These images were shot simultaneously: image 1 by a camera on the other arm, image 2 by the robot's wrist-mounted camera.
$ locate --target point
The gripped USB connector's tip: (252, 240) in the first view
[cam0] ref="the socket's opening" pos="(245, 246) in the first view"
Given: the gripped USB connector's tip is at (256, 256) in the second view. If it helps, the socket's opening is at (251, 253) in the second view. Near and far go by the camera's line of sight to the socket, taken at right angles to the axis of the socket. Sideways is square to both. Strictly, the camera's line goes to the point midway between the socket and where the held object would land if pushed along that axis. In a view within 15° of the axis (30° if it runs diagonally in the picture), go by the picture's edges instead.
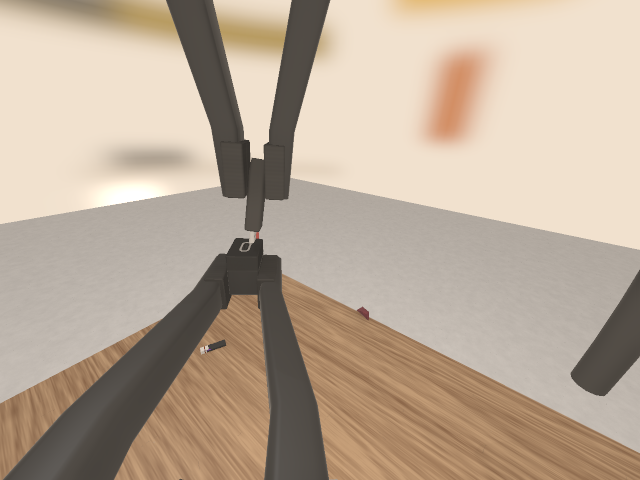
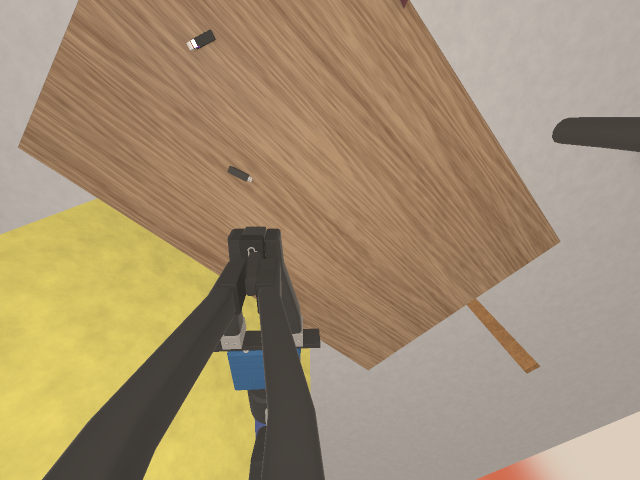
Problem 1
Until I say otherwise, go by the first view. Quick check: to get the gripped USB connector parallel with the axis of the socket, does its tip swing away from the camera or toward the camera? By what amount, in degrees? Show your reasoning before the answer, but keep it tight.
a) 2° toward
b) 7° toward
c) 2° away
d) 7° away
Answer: If it were straight, the gripped USB connector would be seen about 64° from end-on
It's seen about 71° from end-on
Its tail end leans 71 - 64 = 7° away from the camera, so its tip points toward the camera
Answer: d
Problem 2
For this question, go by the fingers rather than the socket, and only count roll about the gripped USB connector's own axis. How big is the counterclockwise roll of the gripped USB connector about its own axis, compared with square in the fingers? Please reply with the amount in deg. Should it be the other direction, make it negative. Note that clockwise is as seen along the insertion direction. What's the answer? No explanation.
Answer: 0
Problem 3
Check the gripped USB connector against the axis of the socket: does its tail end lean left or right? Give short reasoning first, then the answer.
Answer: Tip at (252, 240)
30 mm back along its center line: (257, 183)
If it were straight, that would be at (249, 184)
The difference has a component of 8.6 px right
At about 2.14 px/mm, that's 8.6 / 2.14 = 4.0 mm
Its tail end leans asin(4.0 / 30) = 8° that way, so its tip points left
Answer: right
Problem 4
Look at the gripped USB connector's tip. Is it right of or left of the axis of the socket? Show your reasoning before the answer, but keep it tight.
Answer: Tip at (252, 240), socket at (245, 246)
Gap along the axis ≈ 3.6 mm
Pushed straight in, it lands at (252, 246)
Its miss has a component of 7.1 px right
Scale that way ≈ 1.95 px/mm
Offset = 7.1 / 1.95 = 3.6 mm
Answer: right
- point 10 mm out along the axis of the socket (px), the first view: (244, 229)
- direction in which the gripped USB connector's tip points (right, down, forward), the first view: [-0.17, 0.94, 0.29]
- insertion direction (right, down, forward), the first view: [-0.07, 0.90, 0.43]
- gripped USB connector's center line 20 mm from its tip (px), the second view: (254, 269)
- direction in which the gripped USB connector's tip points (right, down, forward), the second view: [-0.19, -0.32, 0.93]
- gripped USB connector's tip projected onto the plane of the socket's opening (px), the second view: (257, 253)
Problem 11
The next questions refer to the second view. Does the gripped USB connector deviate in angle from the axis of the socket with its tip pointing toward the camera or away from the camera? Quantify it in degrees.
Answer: 9° away
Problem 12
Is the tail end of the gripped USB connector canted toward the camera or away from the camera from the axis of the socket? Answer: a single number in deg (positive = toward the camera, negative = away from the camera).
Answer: +9
